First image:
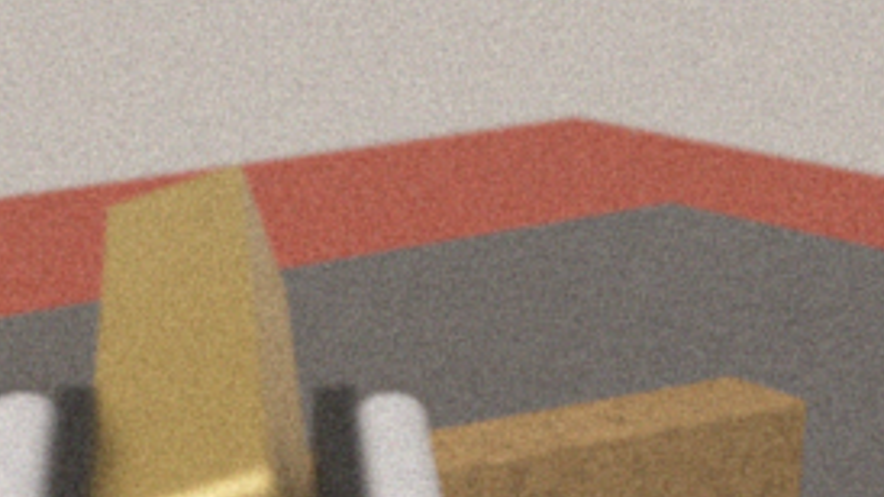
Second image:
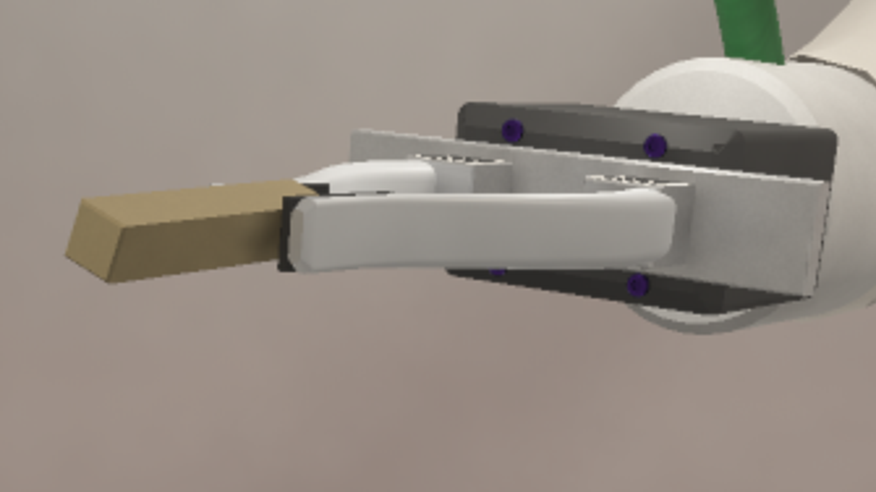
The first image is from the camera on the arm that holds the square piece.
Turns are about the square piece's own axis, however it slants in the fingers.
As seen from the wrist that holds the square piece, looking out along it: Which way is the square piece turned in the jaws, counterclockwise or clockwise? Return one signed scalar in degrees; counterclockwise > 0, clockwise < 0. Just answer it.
+19

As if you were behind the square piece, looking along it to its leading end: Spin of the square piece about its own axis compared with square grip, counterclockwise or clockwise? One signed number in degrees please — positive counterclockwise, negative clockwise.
+19

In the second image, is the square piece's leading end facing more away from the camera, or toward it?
Toward

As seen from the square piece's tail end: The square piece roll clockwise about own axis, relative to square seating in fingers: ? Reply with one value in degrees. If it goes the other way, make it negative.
-19
